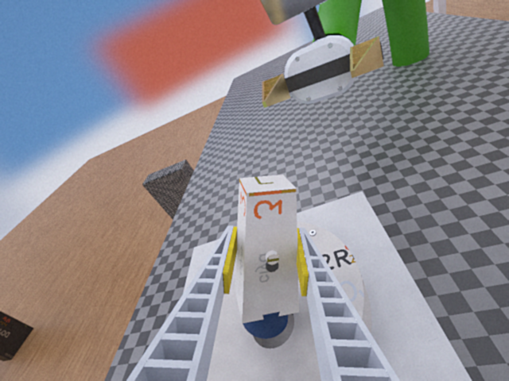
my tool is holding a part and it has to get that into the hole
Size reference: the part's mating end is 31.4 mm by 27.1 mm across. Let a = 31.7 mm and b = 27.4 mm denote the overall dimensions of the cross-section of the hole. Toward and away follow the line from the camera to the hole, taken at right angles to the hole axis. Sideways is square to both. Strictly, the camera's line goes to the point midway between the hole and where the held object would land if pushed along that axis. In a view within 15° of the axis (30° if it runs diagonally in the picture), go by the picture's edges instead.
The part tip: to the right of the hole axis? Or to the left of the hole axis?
Left
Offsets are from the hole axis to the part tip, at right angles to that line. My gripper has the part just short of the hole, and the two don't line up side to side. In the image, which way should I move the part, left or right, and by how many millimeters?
Right, 1.7 mm
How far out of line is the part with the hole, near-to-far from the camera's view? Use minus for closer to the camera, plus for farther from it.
+1.8 mm
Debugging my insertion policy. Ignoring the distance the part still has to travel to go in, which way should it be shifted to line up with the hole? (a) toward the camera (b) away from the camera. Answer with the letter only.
a
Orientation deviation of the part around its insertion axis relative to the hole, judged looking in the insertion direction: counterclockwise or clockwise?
counterclockwise
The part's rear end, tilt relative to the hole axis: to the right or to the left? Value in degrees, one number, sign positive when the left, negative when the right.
-27
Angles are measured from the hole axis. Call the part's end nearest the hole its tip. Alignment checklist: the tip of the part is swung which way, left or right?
left
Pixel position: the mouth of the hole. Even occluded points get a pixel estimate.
(272, 323)
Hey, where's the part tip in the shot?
(264, 318)
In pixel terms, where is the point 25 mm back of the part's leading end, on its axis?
(265, 285)
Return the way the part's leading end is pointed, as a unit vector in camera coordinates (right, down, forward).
[0.00, 0.93, 0.38]
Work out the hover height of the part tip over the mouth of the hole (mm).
6.1 mm
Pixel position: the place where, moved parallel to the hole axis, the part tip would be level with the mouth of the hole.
(268, 323)
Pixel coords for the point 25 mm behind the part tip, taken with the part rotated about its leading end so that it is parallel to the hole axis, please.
(246, 297)
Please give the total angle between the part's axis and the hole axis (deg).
28°
